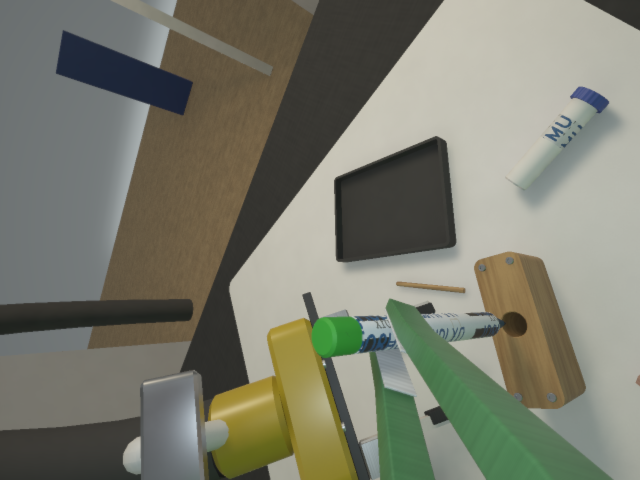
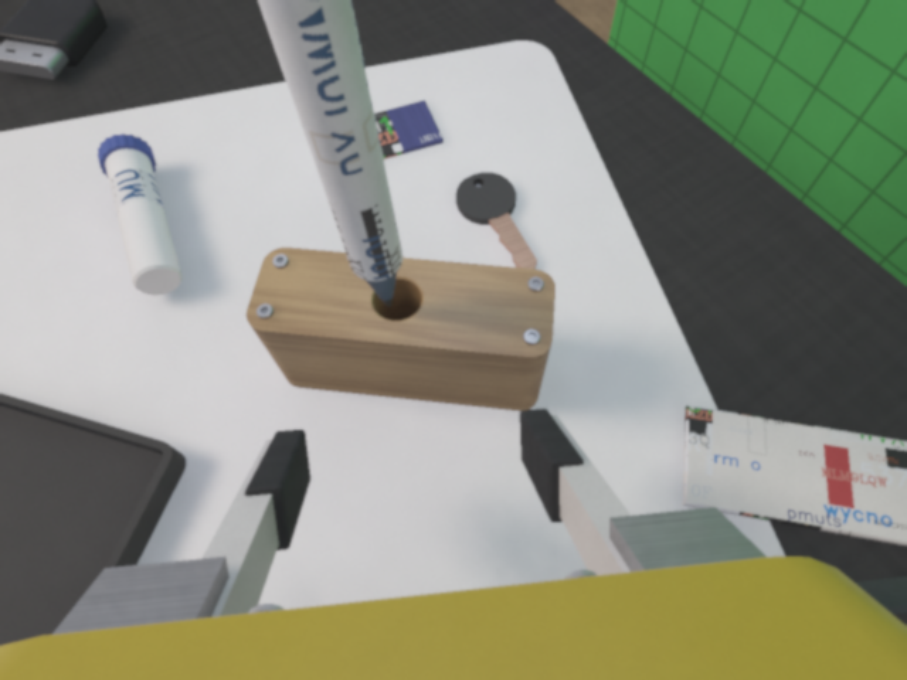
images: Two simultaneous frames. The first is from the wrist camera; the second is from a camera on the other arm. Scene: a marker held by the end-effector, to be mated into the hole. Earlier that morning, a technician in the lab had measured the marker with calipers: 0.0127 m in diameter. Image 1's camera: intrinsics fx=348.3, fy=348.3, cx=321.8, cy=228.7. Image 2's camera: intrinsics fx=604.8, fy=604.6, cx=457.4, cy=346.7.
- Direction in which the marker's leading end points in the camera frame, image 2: [0.04, 0.45, 0.89]
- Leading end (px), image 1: (505, 322)
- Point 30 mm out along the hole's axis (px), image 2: (382, 229)
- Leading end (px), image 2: (388, 304)
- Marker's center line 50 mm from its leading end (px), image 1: (458, 326)
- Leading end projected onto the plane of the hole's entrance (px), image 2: (390, 309)
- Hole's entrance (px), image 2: (397, 298)
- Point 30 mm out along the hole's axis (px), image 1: (489, 327)

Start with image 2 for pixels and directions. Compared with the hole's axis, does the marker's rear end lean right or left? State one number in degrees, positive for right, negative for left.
-1

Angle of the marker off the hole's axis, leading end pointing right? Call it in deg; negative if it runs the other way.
1
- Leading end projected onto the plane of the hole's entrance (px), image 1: (506, 322)

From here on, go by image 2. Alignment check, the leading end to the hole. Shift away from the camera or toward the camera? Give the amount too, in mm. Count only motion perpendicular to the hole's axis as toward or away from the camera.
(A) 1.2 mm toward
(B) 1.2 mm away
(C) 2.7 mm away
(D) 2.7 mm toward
C
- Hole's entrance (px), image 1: (513, 324)
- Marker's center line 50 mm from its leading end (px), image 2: (352, 172)

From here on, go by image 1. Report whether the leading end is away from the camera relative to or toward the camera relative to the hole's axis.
Away

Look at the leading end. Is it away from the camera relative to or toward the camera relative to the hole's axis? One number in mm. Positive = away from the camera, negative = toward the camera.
3.5
